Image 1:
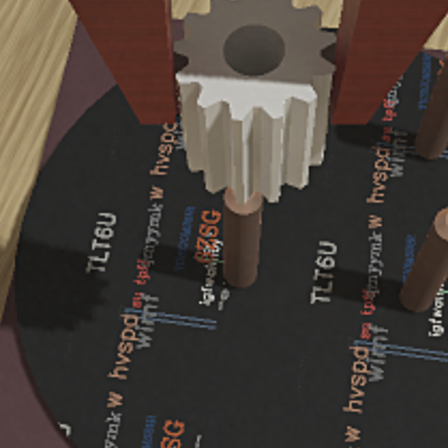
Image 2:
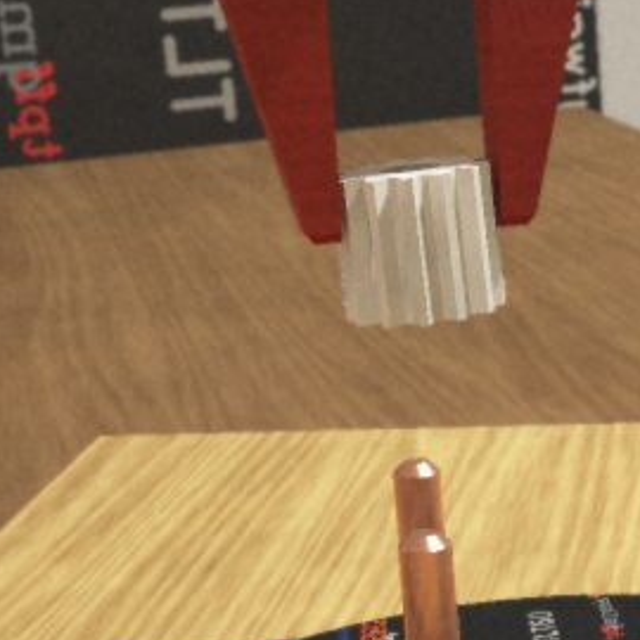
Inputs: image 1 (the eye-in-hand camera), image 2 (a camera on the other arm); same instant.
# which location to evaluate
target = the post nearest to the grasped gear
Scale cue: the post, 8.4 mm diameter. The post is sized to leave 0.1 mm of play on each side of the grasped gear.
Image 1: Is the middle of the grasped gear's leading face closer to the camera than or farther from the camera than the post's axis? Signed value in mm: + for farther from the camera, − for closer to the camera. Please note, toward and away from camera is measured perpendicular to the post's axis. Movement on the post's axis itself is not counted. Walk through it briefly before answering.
Image 1: leading end at [254, 142], post at [243, 192]
Image 2: leading end at [426, 310], post at [423, 533]
Let g be the gap along the axis, d the offset away from image 1's camera, and s the offset to the right in image 1
s ≈ 1.5 mm
In image 1 it looks 7.9 mm out along the axis: 0.54 g + 0.84 d - 0.01 s = 7.9
In image 2 it looks 31.9 mm out along the axis: 0.96 g + 0.28 d + 0.03 s = 31.9
Solving: g = 37.5 mm, d = -14.7 mm
Answer: -14.7

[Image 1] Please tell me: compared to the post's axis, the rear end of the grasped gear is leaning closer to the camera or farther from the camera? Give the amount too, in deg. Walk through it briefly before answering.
If it were straight, the grasped gear would be seen about 36° from end-on
It's seen about 35° from end-on
Its rear end leans 36 - 35 = 1° closer to the camera, so its leading end points farther from the camera
Answer: closer, 1 degree

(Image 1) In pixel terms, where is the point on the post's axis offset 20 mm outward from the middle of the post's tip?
[246, 133]

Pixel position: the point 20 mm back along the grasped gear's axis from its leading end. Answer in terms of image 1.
[254, 54]

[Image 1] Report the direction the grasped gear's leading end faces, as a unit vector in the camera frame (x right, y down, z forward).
[0.04, 0.29, 0.96]

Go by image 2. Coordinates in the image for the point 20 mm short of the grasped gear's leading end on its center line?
[410, 173]

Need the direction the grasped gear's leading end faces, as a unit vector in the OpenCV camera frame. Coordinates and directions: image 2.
[0.10, 0.98, 0.19]

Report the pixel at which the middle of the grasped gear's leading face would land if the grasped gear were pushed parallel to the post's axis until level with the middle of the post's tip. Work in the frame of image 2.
[447, 558]

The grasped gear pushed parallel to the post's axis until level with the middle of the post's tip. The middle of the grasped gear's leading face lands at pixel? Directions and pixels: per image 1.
[248, 254]
